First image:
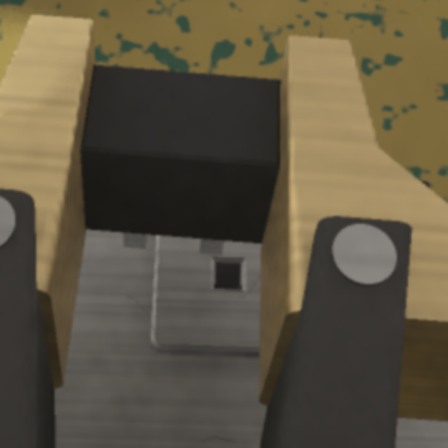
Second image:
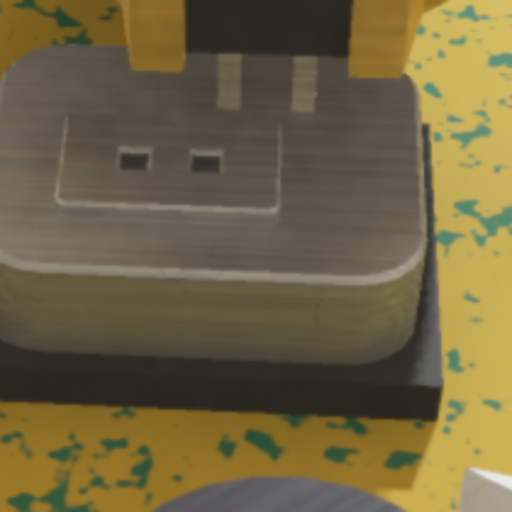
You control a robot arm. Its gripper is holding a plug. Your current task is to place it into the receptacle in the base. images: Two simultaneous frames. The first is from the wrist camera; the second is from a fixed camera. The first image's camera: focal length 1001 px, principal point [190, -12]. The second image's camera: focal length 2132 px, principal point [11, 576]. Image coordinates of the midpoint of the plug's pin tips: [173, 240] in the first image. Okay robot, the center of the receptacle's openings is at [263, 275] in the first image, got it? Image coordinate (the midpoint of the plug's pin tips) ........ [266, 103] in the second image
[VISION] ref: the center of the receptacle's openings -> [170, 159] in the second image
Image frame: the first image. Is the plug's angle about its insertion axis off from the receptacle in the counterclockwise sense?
No.

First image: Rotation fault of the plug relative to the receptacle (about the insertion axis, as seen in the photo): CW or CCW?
CW

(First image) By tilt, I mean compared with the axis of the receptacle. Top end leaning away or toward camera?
away

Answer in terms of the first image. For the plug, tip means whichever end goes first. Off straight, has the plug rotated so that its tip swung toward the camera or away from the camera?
Toward the camera

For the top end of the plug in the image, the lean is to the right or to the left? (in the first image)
right

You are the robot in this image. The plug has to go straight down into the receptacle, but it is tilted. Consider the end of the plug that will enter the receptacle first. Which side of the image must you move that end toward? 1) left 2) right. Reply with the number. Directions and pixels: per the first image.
2

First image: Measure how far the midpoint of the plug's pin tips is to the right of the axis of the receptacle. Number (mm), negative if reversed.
-10
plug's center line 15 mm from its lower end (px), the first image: [179, 169]
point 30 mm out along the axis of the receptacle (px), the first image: [289, 150]
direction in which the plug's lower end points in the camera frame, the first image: [-0.05, 0.64, 0.77]
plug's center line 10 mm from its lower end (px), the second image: [268, 27]
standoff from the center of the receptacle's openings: 8 mm
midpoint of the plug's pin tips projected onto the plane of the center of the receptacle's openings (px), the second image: [261, 164]
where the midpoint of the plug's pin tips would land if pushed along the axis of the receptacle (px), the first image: [173, 269]
